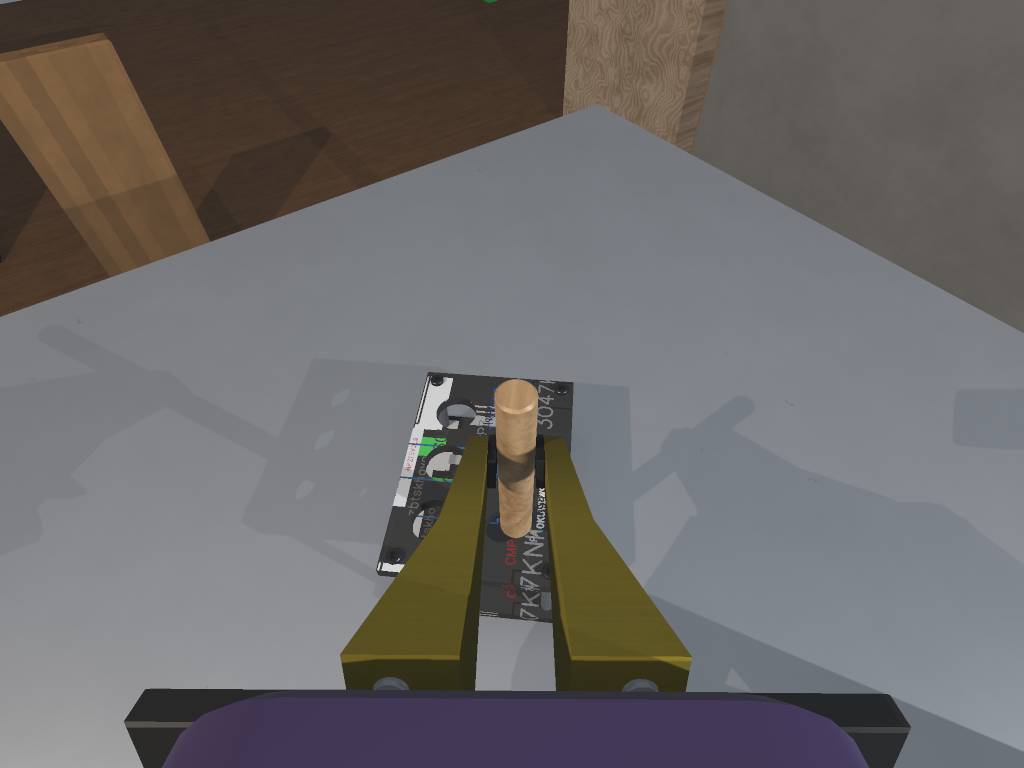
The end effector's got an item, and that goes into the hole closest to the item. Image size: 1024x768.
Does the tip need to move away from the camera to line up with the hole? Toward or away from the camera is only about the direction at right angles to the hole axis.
Yes
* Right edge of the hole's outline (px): (517, 526)

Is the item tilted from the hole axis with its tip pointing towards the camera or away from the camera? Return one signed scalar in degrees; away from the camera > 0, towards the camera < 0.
1
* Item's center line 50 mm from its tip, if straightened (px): (515, 446)
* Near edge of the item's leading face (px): (516, 536)
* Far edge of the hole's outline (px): (501, 511)
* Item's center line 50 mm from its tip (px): (516, 450)
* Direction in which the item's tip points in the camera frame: [0.00, 0.62, 0.78]

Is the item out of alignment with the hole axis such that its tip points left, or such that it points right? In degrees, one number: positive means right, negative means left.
0
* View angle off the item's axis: 25 degrees
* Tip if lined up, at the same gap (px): (500, 512)

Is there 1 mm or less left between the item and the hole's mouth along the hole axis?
No
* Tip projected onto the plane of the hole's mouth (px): (516, 537)
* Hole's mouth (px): (501, 526)
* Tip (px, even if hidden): (515, 523)
